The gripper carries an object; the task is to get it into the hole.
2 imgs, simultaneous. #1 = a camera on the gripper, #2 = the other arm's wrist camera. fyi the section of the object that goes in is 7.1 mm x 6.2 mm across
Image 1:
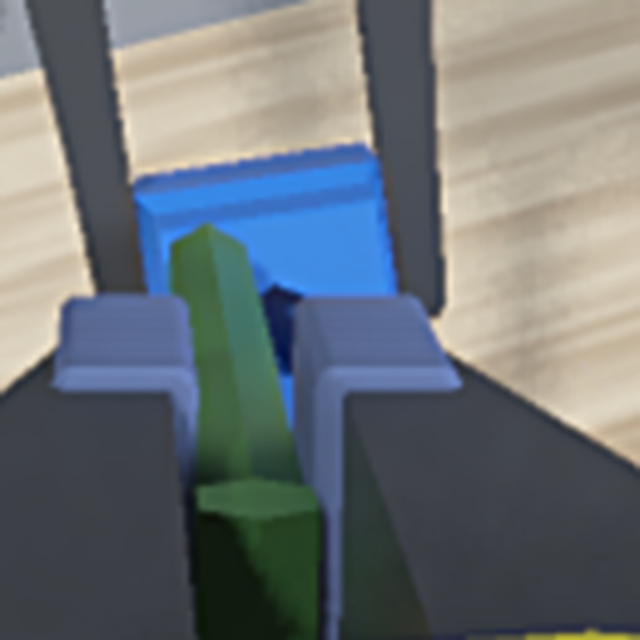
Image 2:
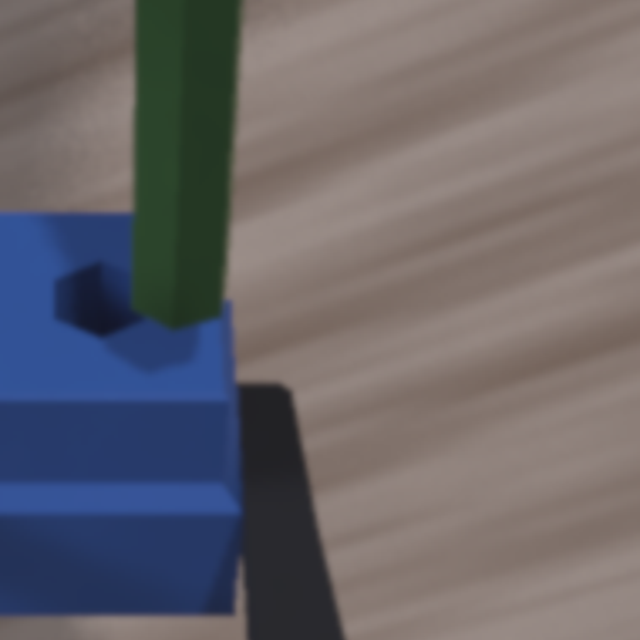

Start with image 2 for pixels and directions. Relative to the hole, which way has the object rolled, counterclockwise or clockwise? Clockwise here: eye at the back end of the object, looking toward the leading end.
clockwise
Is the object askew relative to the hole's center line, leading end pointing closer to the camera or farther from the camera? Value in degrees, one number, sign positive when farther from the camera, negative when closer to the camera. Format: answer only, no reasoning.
-2
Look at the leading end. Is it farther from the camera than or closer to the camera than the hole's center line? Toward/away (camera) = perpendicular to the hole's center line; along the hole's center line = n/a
closer
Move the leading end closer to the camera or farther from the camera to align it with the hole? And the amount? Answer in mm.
farther, 7.7 mm
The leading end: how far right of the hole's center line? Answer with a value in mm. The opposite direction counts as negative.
5.5
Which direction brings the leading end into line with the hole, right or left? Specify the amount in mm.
left, 5.5 mm
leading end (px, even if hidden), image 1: (206, 264)
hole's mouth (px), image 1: (281, 330)
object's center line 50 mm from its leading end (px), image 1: (235, 438)
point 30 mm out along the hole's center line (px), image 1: (305, 414)
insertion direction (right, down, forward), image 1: [0.01, -0.21, 0.98]
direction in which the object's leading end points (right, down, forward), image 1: [0.00, -0.25, 0.97]
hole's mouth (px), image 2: (101, 299)
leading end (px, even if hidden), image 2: (179, 300)
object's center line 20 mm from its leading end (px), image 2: (188, 61)
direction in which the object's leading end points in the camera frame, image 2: [0.00, 0.67, 0.74]
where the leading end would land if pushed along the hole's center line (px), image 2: (176, 377)
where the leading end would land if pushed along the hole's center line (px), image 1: (203, 247)
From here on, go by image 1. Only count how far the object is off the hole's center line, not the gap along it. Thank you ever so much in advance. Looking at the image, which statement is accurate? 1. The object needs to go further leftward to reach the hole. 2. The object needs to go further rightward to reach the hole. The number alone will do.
2
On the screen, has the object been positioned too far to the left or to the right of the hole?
It has been positioned too far to the left.
